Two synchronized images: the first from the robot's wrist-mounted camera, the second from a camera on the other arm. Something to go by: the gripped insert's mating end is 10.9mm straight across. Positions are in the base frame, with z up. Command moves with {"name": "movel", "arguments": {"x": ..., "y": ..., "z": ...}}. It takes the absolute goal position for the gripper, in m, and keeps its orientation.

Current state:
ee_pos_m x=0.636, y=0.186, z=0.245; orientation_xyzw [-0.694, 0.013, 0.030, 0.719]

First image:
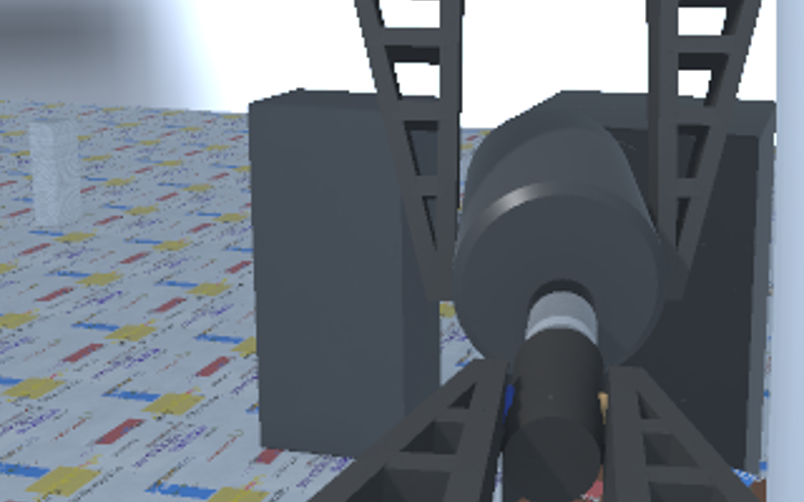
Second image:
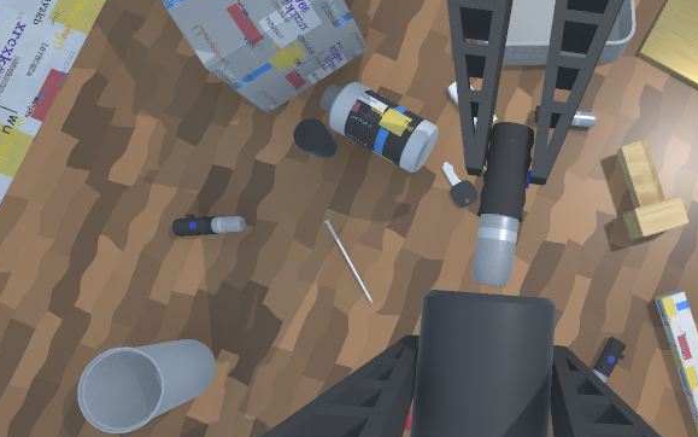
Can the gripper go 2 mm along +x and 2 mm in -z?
{"name": "movel", "arguments": {"x": 0.638, "y": 0.186, "z": 0.243}}
